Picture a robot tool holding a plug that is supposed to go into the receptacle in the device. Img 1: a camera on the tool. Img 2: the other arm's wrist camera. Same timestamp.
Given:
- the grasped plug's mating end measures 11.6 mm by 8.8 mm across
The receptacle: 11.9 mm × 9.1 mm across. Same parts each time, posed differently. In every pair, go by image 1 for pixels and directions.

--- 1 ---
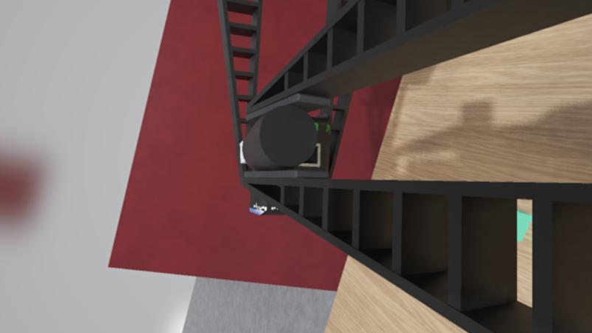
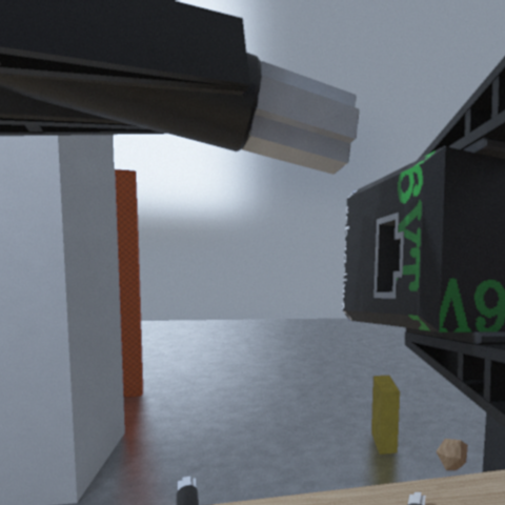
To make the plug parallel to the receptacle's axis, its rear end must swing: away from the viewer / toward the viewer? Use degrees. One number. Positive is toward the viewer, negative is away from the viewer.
-5.3
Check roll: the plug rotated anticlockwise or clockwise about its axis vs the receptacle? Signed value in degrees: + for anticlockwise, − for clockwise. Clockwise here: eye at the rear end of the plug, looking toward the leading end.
+3.9
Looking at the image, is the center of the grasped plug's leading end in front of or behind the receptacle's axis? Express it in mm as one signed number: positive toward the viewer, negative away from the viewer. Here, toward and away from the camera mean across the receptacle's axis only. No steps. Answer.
+19
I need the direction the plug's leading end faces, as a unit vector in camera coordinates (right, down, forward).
[-0.20, 0.05, 0.98]

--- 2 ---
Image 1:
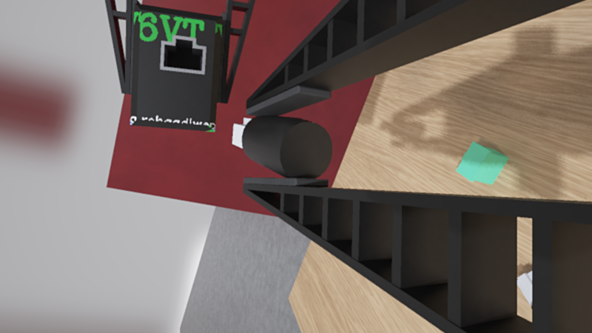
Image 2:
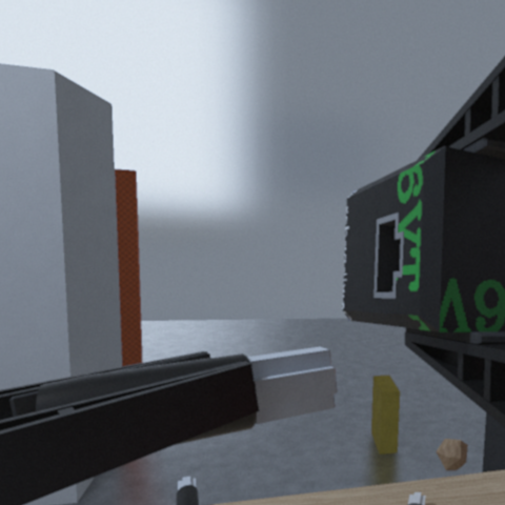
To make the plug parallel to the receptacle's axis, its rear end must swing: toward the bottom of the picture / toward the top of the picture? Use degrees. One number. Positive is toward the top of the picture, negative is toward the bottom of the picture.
+1.1
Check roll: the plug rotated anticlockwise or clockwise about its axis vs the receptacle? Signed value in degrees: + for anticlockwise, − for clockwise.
0.0
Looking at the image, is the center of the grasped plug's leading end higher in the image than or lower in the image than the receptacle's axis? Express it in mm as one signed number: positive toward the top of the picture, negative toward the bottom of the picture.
-25
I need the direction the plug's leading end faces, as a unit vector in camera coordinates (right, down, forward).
[-0.35, -0.16, 0.92]
